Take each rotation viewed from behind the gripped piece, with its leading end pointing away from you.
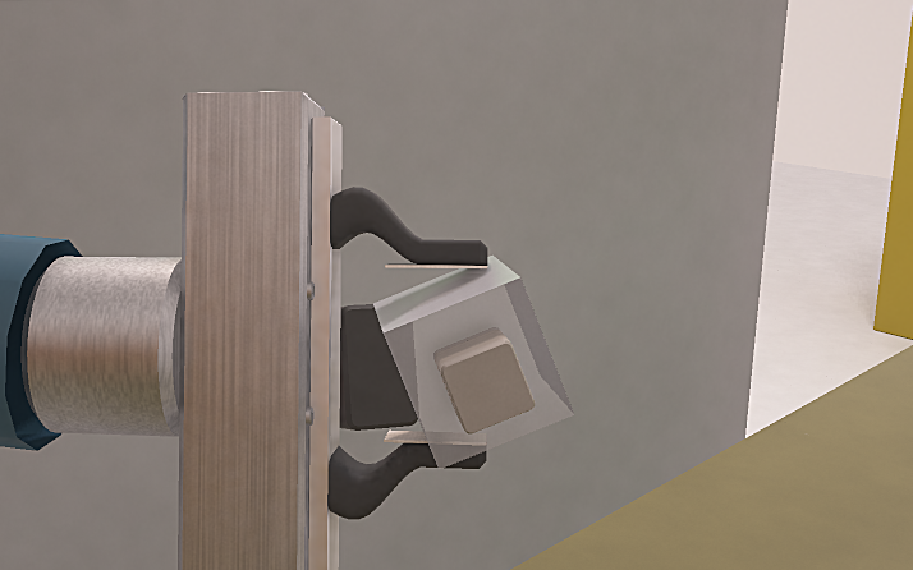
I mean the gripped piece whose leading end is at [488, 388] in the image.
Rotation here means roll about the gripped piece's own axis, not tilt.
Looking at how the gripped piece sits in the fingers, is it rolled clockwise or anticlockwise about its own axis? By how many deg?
Clockwise, 22.7 deg
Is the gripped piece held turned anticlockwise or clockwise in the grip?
Clockwise
